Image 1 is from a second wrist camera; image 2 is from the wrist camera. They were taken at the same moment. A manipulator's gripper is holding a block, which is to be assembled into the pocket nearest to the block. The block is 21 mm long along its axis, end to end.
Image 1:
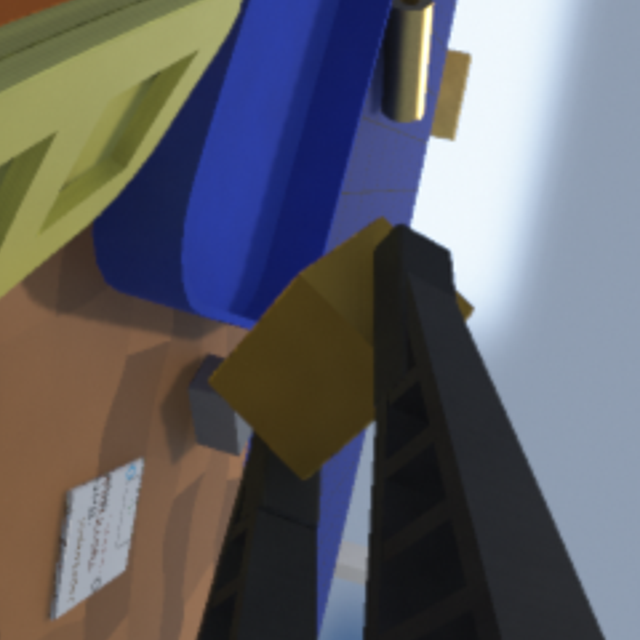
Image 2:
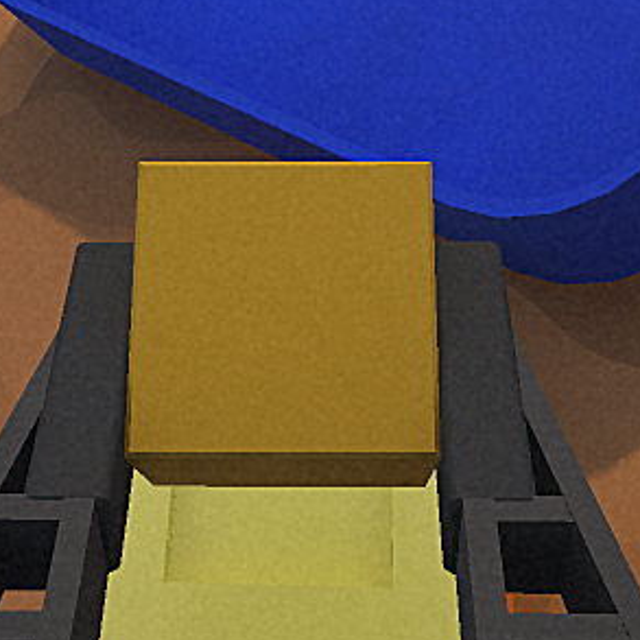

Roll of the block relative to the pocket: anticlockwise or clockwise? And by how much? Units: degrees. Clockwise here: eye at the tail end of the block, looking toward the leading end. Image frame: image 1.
1.2° anticlockwise
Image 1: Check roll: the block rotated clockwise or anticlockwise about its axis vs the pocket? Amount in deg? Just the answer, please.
1.2° anticlockwise
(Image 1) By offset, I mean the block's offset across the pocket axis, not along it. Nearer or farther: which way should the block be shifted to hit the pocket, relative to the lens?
Nearer
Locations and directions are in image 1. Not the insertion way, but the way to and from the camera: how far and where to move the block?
1 mm closer to the camera
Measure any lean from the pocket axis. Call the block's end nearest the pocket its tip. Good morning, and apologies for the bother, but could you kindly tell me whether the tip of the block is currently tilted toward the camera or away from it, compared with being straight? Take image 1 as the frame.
Away
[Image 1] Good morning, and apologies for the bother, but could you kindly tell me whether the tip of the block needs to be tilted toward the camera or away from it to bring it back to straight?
Toward
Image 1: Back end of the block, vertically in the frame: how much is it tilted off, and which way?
7.2°, down
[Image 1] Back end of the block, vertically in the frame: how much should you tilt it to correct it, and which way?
7.2°, up
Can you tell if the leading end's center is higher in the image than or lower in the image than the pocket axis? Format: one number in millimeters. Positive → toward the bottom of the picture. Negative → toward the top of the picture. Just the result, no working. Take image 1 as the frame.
+2
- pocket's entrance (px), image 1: [118, 139]
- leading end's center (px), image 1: [295, 295]
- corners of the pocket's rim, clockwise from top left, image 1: [109, 99], [200, 48], [125, 169], [35, 237]
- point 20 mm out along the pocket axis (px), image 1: [217, 219]
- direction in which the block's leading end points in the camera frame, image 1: [-0.70, -0.71, 0.09]
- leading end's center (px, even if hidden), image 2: [290, 353]
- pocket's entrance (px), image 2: [282, 472]
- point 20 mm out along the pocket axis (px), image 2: [277, 414]
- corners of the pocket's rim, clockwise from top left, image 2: [181, 367], [392, 372], [394, 588], [162, 582]
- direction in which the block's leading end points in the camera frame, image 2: [0.02, 0.34, 0.94]
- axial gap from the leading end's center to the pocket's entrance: 37 mm
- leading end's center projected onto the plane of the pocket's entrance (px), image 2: [298, 472]
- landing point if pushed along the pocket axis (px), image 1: [113, 148]
